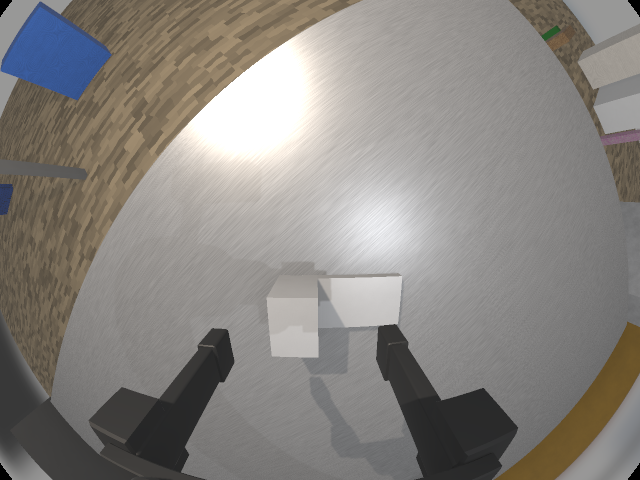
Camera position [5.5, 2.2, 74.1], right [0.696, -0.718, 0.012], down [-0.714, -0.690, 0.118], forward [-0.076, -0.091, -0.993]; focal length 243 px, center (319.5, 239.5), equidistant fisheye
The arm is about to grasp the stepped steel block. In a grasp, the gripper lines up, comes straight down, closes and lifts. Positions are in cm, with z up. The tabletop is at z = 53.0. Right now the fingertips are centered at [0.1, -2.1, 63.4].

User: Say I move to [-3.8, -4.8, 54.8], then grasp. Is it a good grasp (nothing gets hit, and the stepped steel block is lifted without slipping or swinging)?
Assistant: No.

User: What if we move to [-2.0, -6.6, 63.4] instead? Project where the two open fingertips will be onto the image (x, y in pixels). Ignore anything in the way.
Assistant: [271, 410] and [396, 403]

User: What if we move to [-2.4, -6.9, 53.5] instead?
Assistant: [288, 339] and [367, 335]

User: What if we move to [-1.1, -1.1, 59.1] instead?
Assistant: [231, 316] and [340, 314]

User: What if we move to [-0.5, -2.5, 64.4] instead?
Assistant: [226, 368] and [377, 366]
